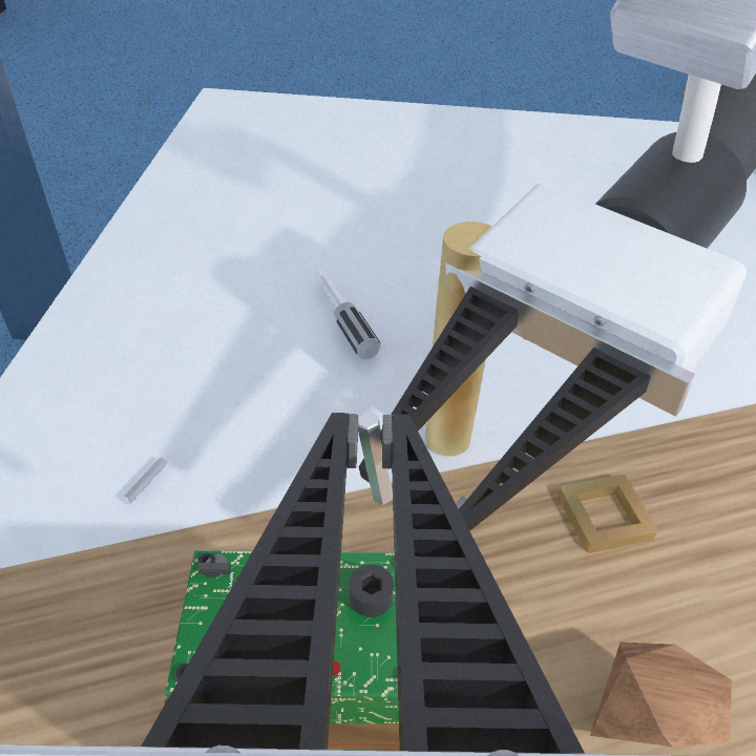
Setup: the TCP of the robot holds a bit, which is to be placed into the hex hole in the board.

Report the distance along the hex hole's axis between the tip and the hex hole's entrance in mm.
44 mm
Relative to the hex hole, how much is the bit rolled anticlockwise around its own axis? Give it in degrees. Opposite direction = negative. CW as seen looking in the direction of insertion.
0
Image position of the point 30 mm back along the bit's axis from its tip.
[368, 424]
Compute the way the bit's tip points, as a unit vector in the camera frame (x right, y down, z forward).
[0.13, 0.73, 0.67]
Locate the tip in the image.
[383, 497]
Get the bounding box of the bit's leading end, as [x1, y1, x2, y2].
[373, 488, 392, 505]
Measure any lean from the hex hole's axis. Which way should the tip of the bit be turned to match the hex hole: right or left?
Left
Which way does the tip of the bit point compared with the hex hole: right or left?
Right
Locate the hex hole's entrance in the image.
[371, 583]
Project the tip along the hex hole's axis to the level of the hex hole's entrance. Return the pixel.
[379, 579]
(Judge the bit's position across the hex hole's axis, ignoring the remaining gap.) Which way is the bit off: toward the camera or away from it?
Away from the camera, 2 mm.
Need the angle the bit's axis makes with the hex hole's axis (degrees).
9°
